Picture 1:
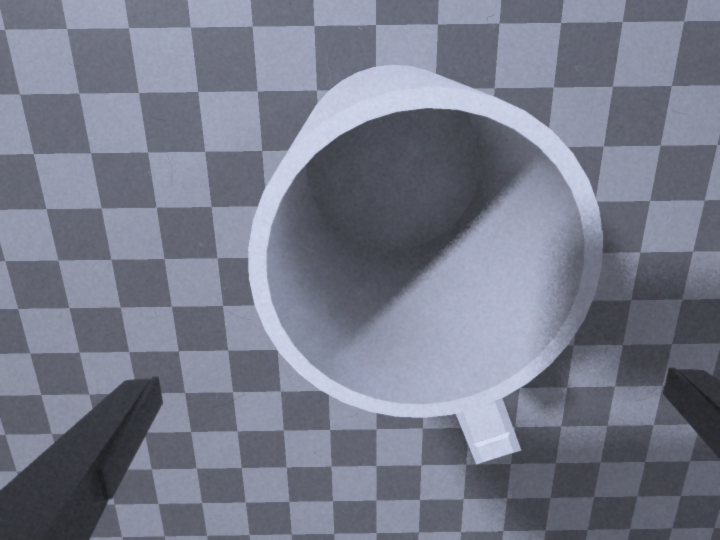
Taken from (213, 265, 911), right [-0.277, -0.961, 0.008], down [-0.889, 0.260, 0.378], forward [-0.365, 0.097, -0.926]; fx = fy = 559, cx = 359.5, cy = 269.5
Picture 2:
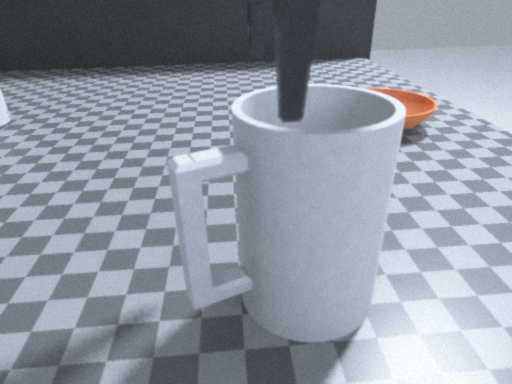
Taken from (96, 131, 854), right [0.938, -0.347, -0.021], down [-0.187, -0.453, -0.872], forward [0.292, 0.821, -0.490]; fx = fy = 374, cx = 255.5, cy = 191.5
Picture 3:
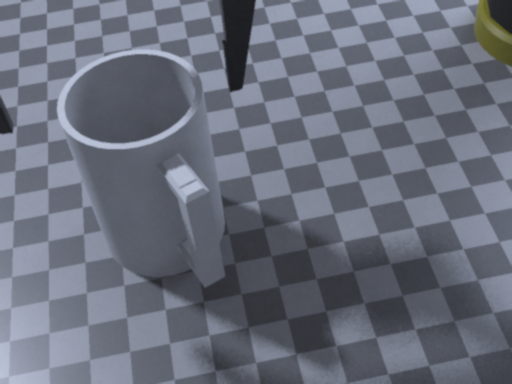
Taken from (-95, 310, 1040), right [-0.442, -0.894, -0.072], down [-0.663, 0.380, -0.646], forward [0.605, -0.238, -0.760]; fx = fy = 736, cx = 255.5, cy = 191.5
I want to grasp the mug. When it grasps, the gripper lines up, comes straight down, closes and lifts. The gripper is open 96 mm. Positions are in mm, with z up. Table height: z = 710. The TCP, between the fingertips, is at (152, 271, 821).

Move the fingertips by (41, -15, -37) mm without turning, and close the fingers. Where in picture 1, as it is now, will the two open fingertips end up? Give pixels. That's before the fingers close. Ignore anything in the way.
(203, 127) and (635, 120)

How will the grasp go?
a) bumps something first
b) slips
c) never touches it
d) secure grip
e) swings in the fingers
b

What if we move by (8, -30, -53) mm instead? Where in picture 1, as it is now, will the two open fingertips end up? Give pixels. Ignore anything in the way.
(315, 225) and (673, 218)

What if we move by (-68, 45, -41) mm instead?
(157, 523) and (465, 518)

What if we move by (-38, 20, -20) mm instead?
(173, 484) and (553, 477)

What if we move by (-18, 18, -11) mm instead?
(134, 443) and (563, 435)

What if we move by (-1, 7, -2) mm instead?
(134, 396) and (624, 387)
